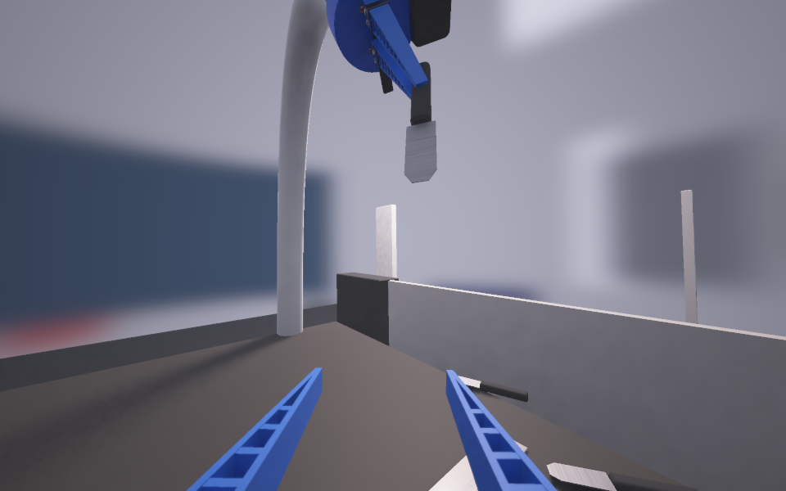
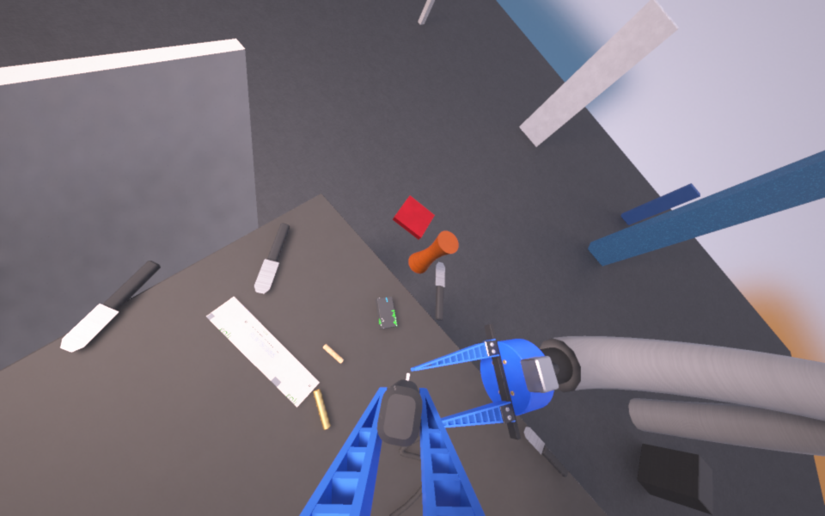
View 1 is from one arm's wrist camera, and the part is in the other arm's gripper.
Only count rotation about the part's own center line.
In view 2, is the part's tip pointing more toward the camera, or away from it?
away
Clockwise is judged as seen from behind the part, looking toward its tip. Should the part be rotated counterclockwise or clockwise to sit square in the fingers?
counterclockwise
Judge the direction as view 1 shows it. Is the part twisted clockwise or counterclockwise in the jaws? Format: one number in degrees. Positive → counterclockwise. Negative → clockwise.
9
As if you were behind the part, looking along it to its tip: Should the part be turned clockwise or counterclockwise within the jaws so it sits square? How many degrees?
counterclockwise, 9°
